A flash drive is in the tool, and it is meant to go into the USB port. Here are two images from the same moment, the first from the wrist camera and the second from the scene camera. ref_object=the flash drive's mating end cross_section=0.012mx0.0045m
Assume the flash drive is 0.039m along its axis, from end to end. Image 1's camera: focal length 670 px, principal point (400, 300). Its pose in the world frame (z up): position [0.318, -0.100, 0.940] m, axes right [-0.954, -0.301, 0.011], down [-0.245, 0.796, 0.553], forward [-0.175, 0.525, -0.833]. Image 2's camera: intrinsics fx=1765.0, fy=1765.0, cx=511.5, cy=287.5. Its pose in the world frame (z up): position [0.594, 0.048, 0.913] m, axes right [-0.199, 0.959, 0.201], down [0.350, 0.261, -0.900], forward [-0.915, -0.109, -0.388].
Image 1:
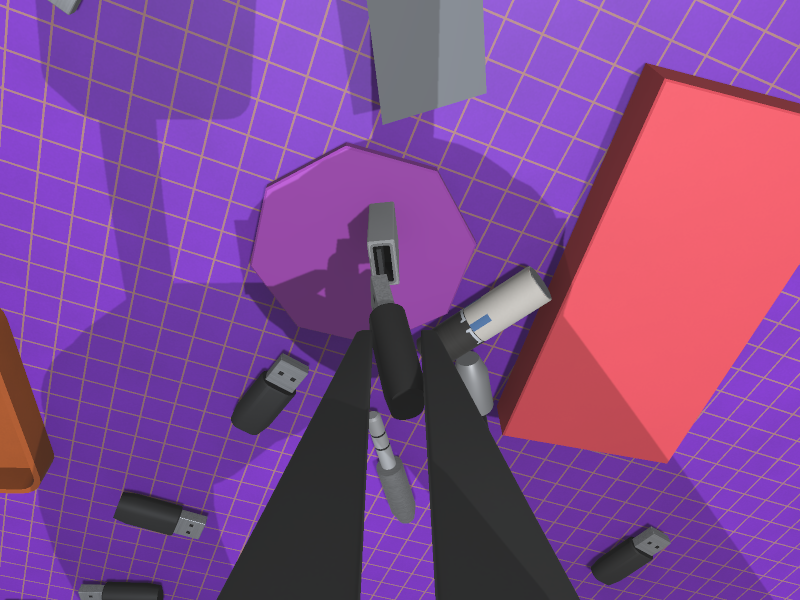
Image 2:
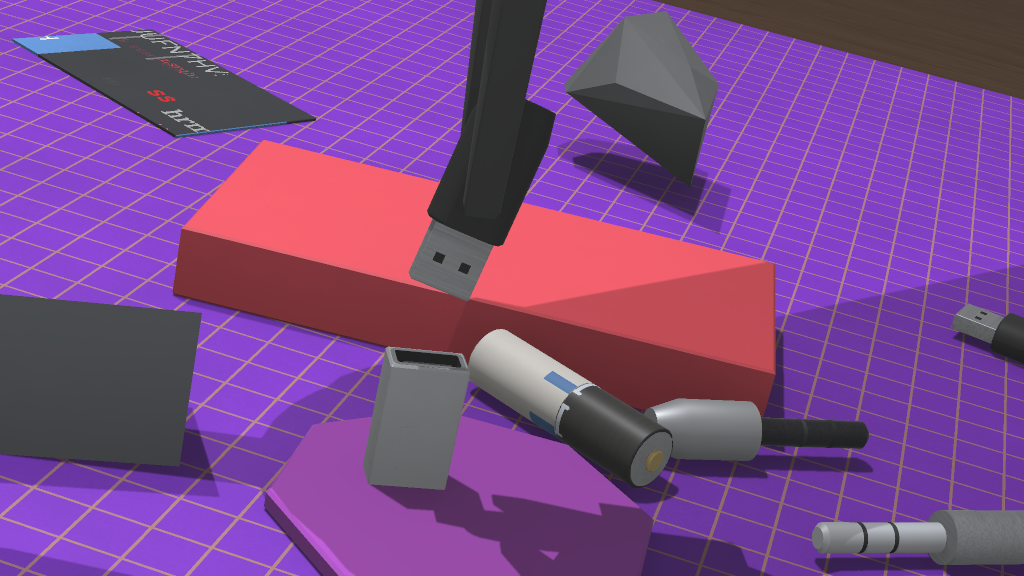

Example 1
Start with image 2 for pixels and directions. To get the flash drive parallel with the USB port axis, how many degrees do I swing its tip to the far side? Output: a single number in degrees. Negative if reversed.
14
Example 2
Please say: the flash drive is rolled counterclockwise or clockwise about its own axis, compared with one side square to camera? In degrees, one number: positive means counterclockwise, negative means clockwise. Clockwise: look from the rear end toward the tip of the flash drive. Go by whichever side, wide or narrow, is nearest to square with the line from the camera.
12
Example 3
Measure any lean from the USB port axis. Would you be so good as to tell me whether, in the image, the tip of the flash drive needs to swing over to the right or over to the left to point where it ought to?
It needs to swing 13° over to the right.
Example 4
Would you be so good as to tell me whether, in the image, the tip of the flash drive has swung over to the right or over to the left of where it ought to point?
It has swung 13° over to the left.
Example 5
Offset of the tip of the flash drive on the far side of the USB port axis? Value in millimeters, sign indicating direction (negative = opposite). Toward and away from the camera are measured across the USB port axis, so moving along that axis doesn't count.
-1.4
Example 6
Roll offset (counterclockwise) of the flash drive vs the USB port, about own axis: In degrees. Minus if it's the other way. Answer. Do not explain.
-6
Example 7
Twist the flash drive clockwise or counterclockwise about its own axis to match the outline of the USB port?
counterclockwise
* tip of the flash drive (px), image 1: (378, 289)
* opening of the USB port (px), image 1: (383, 264)
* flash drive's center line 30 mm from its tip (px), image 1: (400, 375)
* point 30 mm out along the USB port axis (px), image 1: (382, 322)
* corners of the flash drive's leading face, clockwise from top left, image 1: (370, 275), (386, 273), (386, 302), (370, 304)
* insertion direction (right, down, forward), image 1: [-0.01, -0.55, 0.83]
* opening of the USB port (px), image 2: (428, 358)
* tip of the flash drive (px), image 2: (437, 287)
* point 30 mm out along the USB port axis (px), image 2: (457, 216)
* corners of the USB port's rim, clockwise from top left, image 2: (394, 349), (457, 355), (462, 368), (397, 362)
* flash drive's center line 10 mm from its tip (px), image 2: (459, 239)
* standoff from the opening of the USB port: 15.7 mm
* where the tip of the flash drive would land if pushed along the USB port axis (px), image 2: (422, 360)
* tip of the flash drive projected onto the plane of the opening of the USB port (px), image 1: (379, 261)
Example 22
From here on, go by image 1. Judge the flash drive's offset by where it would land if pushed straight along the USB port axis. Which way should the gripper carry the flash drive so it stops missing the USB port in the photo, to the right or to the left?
It should carry it to the right.
